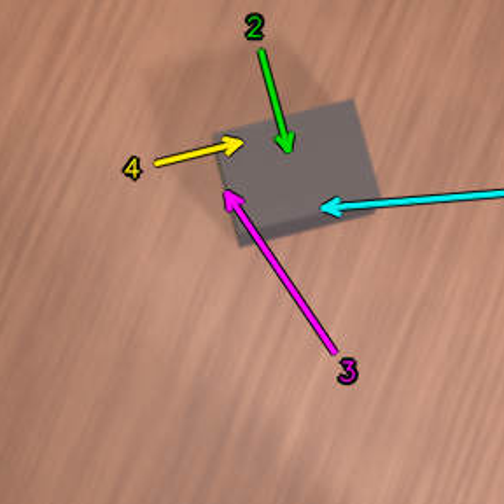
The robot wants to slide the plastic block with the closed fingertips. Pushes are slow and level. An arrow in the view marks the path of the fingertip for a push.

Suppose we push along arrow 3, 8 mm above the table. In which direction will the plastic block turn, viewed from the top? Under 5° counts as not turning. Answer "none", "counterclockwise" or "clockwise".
clockwise
